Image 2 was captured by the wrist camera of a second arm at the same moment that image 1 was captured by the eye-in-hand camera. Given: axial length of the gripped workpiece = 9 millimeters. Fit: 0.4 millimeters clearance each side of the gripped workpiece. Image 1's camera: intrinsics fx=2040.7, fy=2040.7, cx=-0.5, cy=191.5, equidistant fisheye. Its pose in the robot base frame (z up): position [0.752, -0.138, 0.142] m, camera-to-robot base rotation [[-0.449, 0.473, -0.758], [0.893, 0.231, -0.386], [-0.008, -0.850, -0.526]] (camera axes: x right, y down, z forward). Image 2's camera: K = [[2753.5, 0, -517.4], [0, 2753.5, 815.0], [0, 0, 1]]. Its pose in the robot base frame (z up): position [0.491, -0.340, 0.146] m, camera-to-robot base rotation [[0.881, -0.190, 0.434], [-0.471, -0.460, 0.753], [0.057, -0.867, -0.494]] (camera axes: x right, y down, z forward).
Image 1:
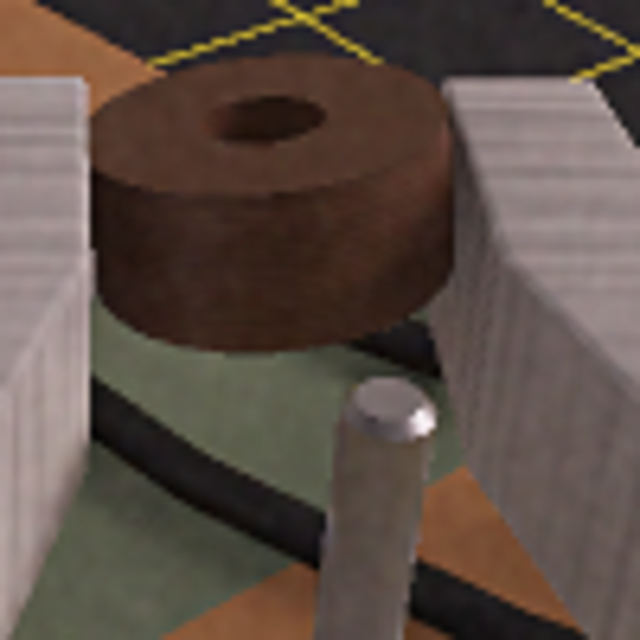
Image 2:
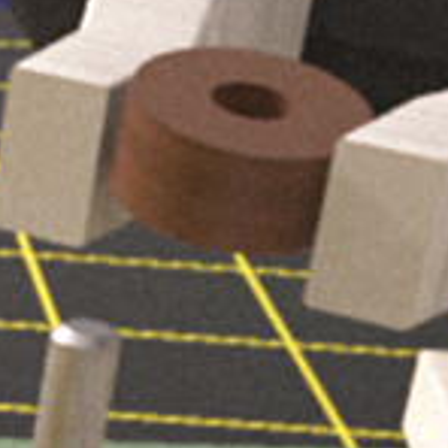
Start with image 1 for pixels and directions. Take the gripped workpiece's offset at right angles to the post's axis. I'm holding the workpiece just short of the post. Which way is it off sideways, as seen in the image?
Left.
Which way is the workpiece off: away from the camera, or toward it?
toward
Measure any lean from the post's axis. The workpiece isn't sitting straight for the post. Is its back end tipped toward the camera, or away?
Away
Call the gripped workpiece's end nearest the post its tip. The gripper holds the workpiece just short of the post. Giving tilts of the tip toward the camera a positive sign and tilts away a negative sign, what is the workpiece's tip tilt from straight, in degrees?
+7.3°
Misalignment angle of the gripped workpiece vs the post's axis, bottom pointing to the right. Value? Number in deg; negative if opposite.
9.0
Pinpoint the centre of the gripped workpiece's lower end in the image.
(276, 271)
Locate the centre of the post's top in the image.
(389, 398)
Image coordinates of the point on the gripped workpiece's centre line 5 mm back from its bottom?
(268, 189)
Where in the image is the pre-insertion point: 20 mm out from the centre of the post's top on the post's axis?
(423, 116)
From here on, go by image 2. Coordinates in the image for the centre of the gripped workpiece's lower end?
(224, 198)
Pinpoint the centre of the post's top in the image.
(87, 327)
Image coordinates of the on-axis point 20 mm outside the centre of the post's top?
(126, 104)
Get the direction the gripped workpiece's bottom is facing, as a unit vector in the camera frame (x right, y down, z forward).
[-0.07, 0.75, 0.66]
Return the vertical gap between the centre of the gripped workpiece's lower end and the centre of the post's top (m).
0.0127 m
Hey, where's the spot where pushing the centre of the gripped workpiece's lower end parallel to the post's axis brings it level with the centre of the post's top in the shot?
(197, 338)
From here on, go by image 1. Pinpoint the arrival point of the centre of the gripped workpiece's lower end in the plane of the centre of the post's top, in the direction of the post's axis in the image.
(261, 447)
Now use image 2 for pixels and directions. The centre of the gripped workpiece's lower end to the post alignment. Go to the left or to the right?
Left
